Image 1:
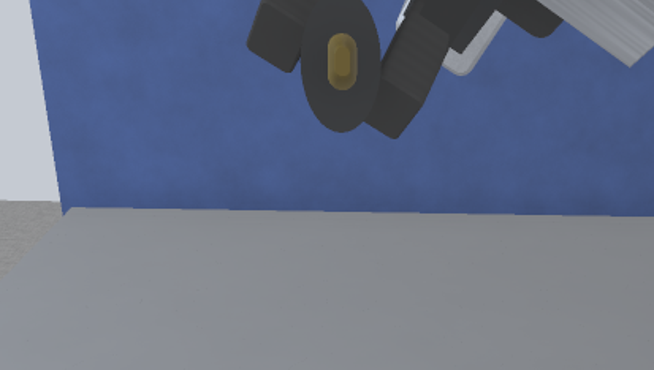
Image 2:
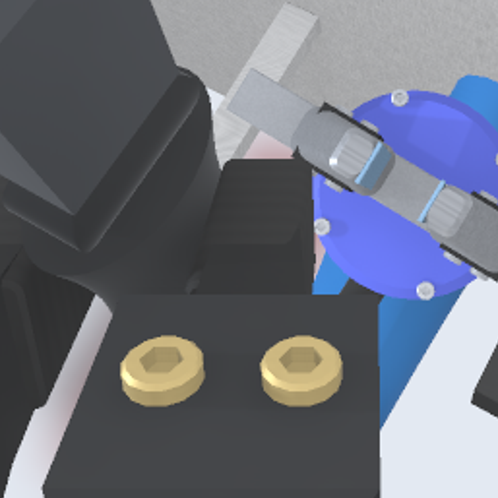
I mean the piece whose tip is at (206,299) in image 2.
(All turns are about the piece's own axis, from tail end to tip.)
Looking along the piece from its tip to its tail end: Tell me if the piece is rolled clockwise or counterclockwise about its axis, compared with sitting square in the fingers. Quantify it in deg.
29° counterclockwise

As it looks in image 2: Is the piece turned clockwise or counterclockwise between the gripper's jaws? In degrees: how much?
29° clockwise

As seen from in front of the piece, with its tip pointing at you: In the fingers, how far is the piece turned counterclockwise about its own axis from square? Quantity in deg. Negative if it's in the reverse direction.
29

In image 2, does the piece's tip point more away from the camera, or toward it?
away

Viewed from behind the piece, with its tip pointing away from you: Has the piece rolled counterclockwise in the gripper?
no
